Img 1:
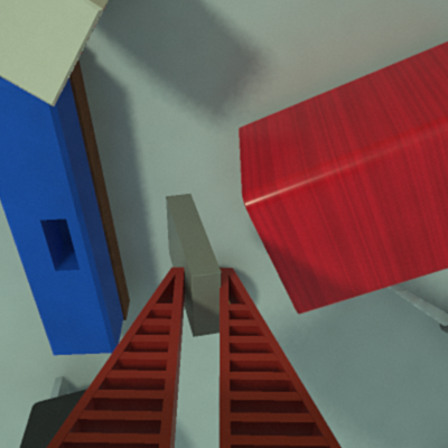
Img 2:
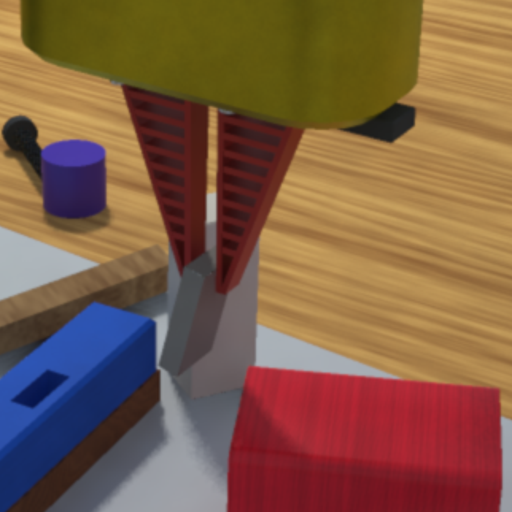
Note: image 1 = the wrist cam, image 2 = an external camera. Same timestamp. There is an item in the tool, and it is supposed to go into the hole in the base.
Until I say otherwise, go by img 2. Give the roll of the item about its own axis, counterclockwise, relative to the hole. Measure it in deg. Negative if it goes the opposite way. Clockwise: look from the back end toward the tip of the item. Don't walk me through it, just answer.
-4

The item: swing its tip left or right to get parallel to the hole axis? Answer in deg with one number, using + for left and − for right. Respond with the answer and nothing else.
-11

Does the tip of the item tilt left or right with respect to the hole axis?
left

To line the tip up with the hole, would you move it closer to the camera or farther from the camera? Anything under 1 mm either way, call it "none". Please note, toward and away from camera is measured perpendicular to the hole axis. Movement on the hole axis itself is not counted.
farther

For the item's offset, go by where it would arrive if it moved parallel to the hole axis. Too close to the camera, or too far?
Too close.

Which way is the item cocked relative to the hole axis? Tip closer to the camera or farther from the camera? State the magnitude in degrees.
7° farther

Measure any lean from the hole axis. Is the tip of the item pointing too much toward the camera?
No

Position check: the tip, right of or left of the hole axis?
right

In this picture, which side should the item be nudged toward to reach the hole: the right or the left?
It should be nudged toward the left.

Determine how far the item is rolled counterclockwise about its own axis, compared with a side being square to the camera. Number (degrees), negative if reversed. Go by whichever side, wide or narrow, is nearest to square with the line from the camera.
-24
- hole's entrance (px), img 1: (60, 245)
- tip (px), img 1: (179, 223)
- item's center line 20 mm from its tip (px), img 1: (193, 265)
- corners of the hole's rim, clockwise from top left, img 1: (39, 220), (66, 218), (79, 269), (55, 270)
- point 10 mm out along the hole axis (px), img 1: (53, 264)
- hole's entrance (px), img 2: (40, 388)
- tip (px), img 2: (185, 358)
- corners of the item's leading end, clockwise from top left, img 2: (157, 366), (192, 339), (211, 350), (176, 377)
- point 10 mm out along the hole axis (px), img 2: (39, 360)
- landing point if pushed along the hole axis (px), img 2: (184, 400)
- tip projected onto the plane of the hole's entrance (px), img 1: (182, 195)

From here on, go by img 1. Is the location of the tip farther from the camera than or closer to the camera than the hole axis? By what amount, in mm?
29.2 mm closer

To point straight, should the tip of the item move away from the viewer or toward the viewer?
toward

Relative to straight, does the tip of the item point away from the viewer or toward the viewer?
away
